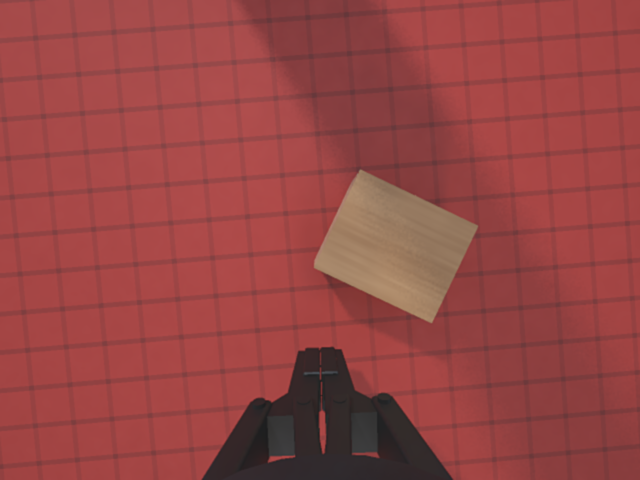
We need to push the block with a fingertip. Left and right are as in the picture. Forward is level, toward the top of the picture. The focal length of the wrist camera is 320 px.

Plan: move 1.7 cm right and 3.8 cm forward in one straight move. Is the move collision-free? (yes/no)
no

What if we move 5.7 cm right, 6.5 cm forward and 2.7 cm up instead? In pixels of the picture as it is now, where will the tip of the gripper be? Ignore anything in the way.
(465, 227)

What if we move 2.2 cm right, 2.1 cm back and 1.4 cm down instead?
(360, 392)
